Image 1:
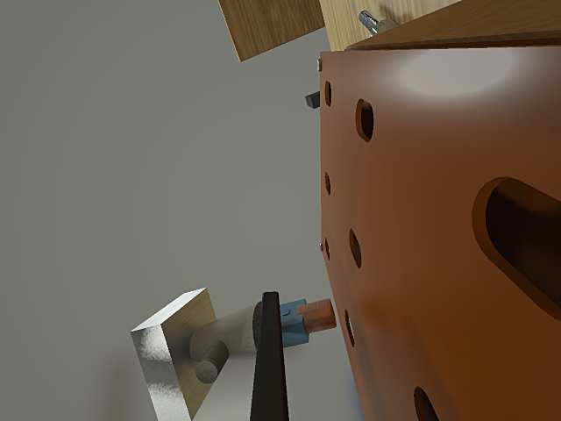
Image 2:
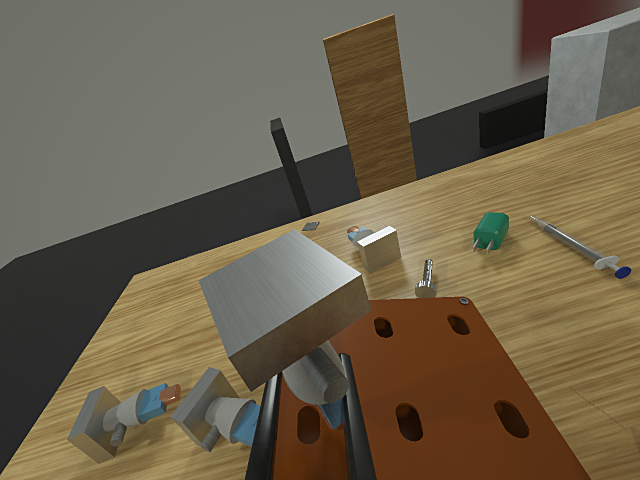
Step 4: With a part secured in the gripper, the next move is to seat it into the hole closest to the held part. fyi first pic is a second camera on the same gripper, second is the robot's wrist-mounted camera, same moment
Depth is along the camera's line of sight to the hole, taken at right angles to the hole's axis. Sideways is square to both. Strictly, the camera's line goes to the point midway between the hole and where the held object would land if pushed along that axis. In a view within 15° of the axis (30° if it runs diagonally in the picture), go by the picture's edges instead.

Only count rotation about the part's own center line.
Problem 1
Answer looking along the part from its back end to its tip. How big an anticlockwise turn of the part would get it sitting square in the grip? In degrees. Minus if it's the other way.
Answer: -29
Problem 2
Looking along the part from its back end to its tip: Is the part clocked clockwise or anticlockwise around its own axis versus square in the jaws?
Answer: anticlockwise
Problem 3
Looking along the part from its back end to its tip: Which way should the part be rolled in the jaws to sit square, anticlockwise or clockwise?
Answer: clockwise
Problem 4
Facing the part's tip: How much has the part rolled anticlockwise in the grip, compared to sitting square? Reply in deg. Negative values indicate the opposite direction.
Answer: -29
